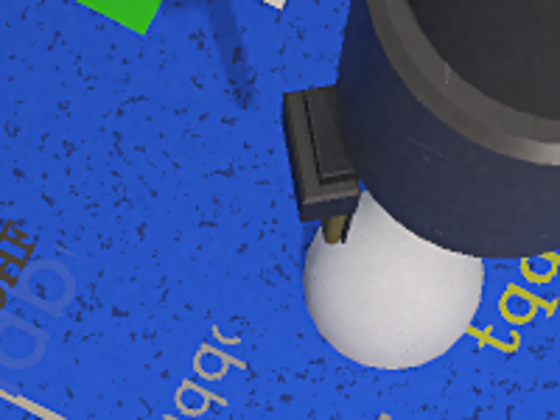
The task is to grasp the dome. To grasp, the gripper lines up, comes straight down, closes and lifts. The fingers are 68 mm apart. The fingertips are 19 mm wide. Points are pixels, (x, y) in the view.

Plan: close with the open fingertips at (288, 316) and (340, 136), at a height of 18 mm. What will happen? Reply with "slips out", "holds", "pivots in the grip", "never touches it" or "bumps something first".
slips out
